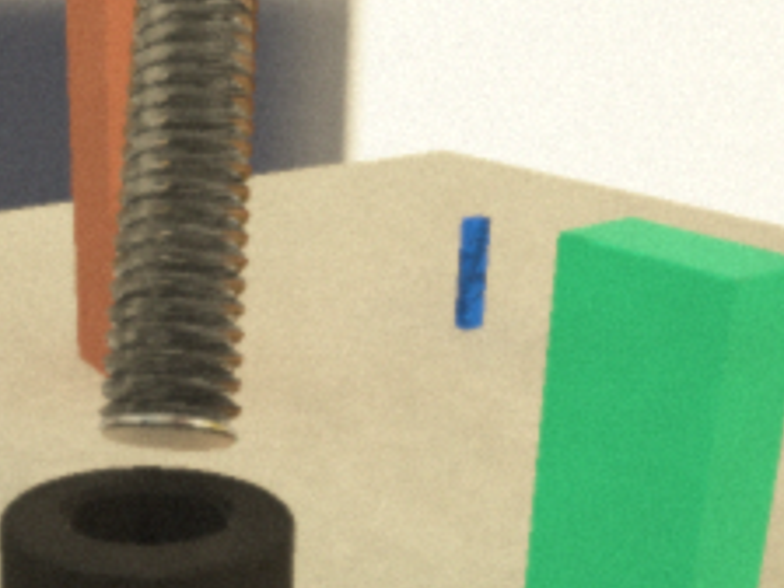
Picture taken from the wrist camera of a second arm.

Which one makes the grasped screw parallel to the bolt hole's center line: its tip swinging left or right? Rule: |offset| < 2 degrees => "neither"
right

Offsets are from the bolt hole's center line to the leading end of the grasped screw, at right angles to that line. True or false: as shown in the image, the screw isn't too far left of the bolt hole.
True

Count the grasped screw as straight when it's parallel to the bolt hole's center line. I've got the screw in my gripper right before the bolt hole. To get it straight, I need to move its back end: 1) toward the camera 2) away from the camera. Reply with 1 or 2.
1

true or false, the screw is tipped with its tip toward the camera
true

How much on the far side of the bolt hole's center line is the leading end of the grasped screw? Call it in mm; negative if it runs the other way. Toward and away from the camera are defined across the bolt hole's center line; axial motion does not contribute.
5.4

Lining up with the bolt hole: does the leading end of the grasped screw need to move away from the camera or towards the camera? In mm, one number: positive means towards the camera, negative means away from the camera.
5.4
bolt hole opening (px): [146, 510]
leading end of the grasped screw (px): [167, 439]
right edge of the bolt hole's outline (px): [226, 510]
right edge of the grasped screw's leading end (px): [238, 444]
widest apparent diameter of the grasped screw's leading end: 141 px
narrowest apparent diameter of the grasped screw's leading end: 25 px
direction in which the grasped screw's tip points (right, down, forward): [-0.07, 0.93, -0.35]
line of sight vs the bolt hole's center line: 70 degrees
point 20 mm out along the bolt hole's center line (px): [146, 250]
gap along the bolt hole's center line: 4.0 mm
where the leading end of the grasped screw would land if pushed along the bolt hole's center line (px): [167, 486]
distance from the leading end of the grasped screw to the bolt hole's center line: 5.7 mm
